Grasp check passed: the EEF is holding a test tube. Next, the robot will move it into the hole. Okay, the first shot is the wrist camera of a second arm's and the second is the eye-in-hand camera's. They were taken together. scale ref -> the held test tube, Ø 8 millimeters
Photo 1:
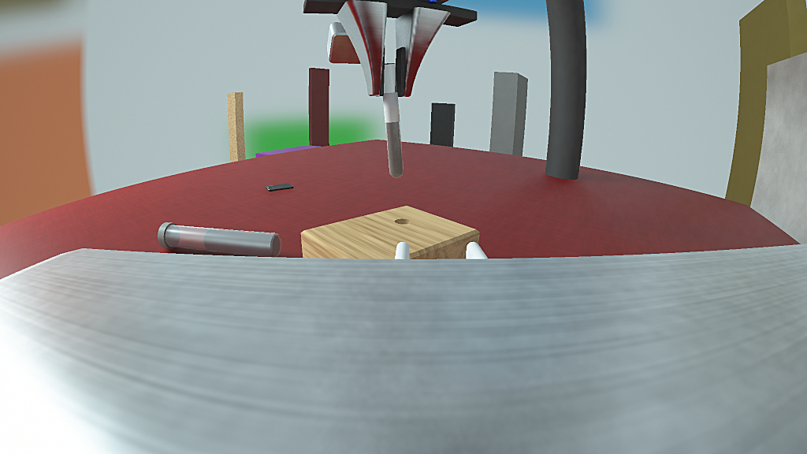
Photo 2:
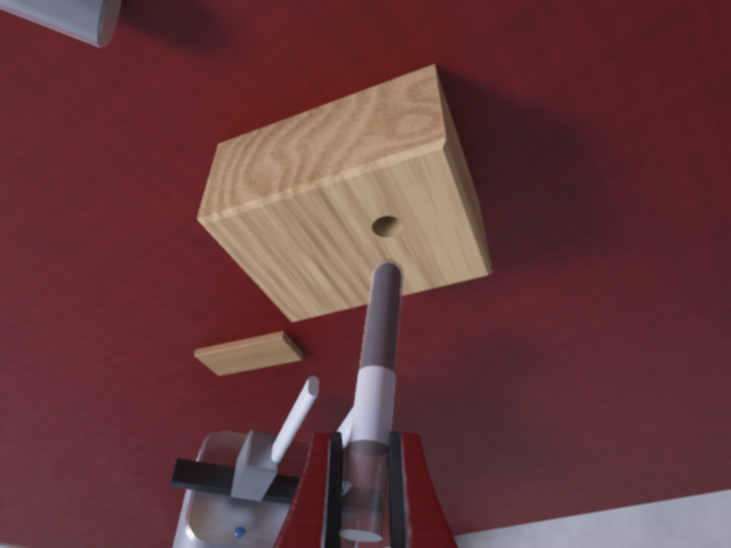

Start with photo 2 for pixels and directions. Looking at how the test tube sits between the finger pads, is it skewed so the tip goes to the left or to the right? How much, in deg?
right, 6°

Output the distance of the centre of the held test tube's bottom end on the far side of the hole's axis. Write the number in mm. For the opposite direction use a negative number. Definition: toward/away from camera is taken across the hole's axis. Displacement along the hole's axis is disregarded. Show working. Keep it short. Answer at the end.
Photo 2: tip at [389, 263], hole at [387, 227]
Photo 1: tip at [397, 178], hole at [402, 221]
Let g be the gap along the axis, d the offset away from photo 2's camera, and s the offset to the right in photo 2
s ≈ 0.2 mm
In photo 2 it looks 9.2 mm out along the axis: 0.72 g + 0.7 d = 9.2
In photo 1 it looks 24.5 mm out along the axis: 0.94 g - 0.3 d + 0.13 s = 24.5
Solving: g = 22.8 mm, d = -10.3 mm
So: -10.3

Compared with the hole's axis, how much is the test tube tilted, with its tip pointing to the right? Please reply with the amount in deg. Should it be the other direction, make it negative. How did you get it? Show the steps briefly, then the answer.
Tip at [389, 263]
50 mm back along its center line: [368, 458]
If it were straight, that would be at [396, 459]
The difference has a component of 28.7 px to the left
At about 5.15 px/mm, that's 28.7 / 5.15 = 5.6 mm
Its back end leans asin(5.6 / 50) = 6° that way, so its tip points to the right
So: 6

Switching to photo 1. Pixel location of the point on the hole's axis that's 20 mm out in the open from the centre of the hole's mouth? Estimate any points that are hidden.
[403, 186]

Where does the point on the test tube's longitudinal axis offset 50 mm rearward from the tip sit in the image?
[389, 89]

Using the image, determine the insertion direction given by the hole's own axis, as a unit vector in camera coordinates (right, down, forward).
[-0.03, 0.94, 0.34]

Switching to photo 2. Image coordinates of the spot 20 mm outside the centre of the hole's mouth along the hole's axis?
[389, 279]

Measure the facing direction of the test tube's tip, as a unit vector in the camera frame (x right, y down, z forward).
[0.11, -0.77, 0.63]

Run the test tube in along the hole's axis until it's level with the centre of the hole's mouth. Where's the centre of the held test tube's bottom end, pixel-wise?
[387, 202]

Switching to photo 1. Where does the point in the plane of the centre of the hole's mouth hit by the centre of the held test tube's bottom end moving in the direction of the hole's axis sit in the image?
[396, 216]
